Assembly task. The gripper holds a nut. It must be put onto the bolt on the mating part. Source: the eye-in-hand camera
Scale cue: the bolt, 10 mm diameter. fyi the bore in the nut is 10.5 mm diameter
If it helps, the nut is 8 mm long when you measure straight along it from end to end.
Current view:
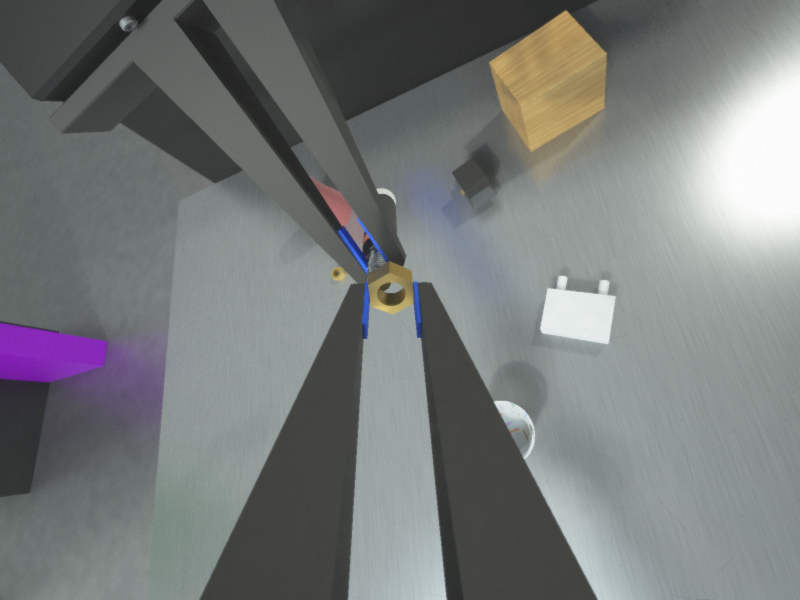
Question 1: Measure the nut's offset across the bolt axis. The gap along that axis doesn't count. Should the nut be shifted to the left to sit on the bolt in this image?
Yes
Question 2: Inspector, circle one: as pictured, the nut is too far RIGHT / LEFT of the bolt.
Right
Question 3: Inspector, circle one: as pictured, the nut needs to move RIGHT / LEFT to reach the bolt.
Left
